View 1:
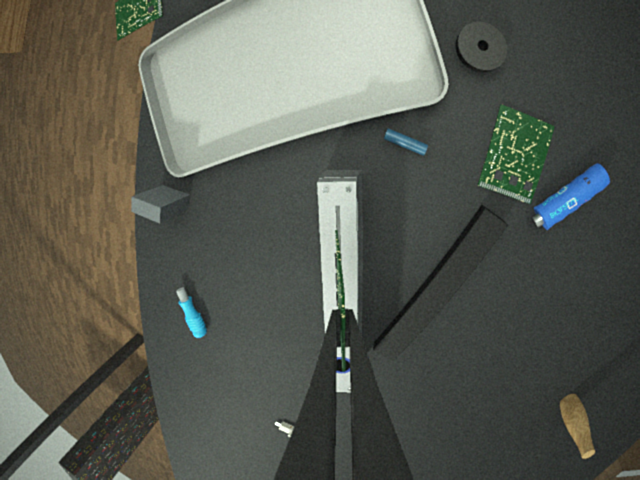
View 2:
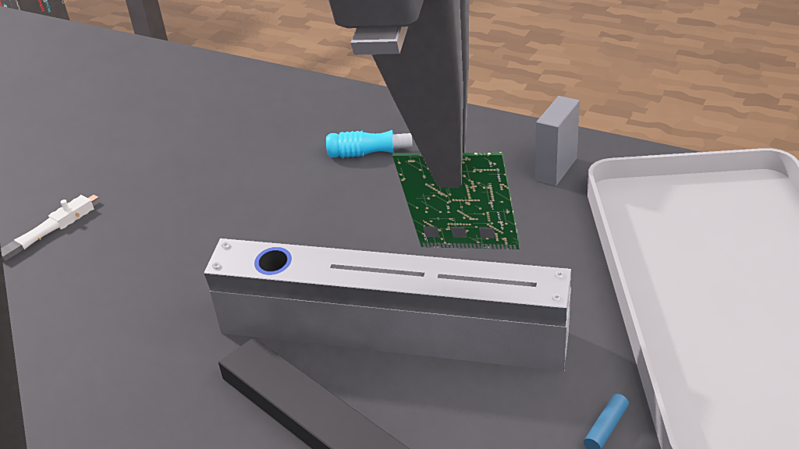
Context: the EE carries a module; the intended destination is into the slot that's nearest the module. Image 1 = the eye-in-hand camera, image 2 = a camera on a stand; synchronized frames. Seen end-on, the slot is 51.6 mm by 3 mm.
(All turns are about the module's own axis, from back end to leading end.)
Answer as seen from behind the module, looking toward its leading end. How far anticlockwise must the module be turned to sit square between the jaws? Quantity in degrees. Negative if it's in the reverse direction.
0
